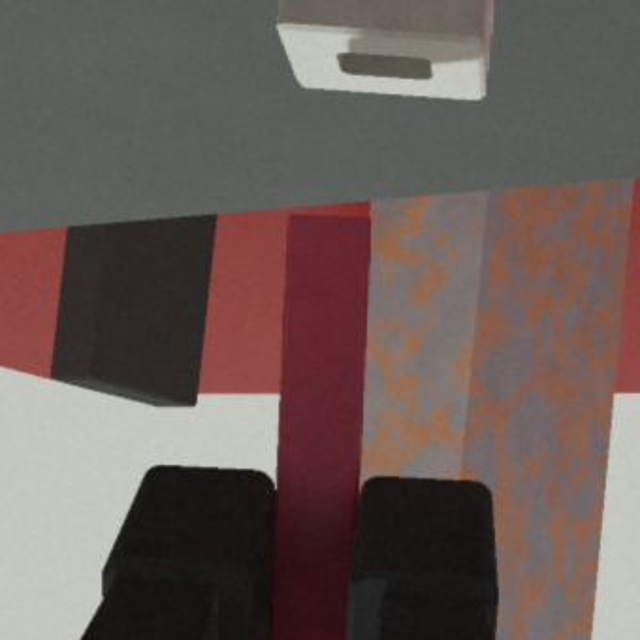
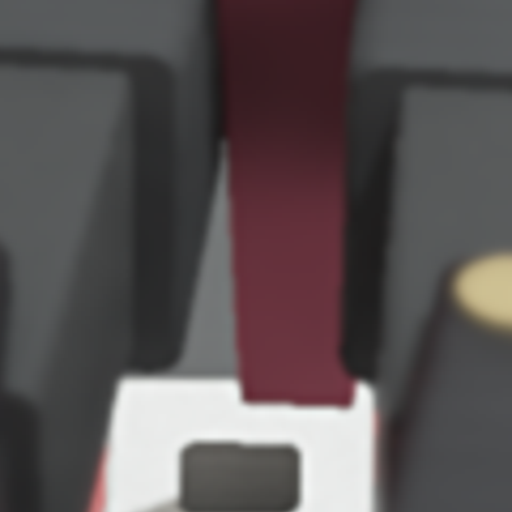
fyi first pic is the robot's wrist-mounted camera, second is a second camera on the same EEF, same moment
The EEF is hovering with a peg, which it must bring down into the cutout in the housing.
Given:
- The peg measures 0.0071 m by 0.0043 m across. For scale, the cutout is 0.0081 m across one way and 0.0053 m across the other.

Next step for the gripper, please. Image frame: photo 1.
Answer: Swing the peg's tail end 3° left and 5° to the near side, pivoting on its tip. Roll it 4° counterclockwise, as seen from its tail end. Shift the peg 3.3 mm right. Then push it straight in.
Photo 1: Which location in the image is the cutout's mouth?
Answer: (385, 66)
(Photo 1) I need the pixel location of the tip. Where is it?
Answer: (330, 219)
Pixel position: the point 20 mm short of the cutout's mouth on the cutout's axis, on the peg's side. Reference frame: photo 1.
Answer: (361, 297)
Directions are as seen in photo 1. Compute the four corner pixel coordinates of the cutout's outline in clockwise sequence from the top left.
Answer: (334, 51), (430, 58), (433, 81), (341, 74)
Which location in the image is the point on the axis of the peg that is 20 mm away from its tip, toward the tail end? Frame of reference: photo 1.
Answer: (319, 455)
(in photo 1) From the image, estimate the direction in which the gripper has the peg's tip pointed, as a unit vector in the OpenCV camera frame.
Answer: [0.05, -1.00, -0.03]
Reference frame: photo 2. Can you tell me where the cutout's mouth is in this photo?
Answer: (240, 477)
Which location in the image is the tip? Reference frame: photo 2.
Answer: (299, 378)
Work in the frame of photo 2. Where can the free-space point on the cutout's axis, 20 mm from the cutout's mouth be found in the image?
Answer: (245, 326)
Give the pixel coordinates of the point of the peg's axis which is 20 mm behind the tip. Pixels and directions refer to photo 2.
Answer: (294, 173)
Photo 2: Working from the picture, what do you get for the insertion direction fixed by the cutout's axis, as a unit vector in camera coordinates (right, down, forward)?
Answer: [-0.08, 0.58, 0.81]
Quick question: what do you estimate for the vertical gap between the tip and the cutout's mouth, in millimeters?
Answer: 13.5
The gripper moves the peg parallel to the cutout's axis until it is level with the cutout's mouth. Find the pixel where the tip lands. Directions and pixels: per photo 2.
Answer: (292, 477)
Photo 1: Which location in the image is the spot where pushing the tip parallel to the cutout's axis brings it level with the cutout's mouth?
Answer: (346, 63)
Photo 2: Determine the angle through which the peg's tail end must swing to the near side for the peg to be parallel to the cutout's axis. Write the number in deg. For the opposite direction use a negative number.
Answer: +6
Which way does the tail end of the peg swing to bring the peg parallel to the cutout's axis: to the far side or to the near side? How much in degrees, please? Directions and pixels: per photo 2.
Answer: 6° to the near side
